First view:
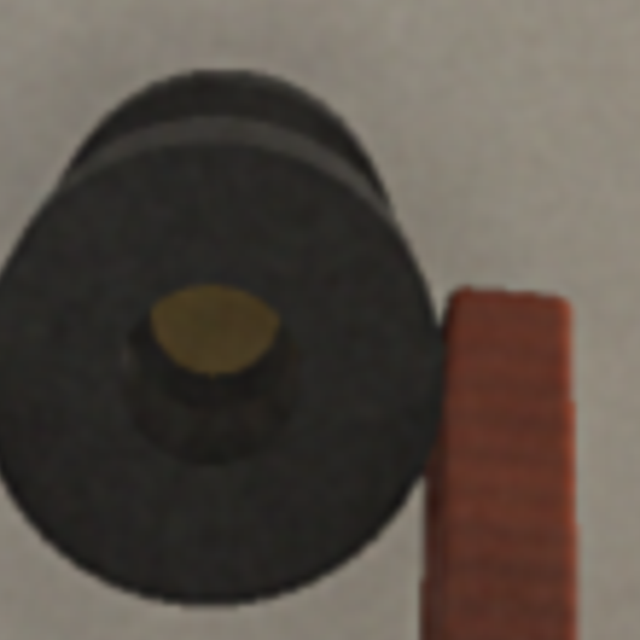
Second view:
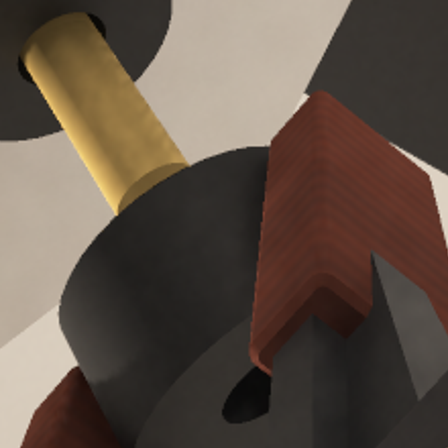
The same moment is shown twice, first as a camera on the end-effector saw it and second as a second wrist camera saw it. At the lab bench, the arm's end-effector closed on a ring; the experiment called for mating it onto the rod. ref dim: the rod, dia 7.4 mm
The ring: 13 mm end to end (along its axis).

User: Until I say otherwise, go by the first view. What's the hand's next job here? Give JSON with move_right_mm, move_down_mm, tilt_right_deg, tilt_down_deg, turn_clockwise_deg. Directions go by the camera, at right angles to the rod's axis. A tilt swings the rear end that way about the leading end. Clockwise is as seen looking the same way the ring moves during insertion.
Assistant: {"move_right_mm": 0.0, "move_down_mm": -0.1, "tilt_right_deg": 0, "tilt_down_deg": 0, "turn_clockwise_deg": 0}
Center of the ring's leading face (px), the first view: (214, 329)
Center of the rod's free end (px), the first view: (215, 310)
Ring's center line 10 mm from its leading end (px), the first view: (211, 364)
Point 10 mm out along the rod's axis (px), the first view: (212, 340)
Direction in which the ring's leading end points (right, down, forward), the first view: [-0.03, -0.05, 1.00]
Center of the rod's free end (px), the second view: (156, 194)
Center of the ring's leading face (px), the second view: (191, 250)
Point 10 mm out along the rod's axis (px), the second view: (215, 285)
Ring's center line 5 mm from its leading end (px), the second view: (221, 298)
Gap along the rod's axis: 6.3 mm
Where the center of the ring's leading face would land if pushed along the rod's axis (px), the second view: (155, 194)
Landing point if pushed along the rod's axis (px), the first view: (215, 311)
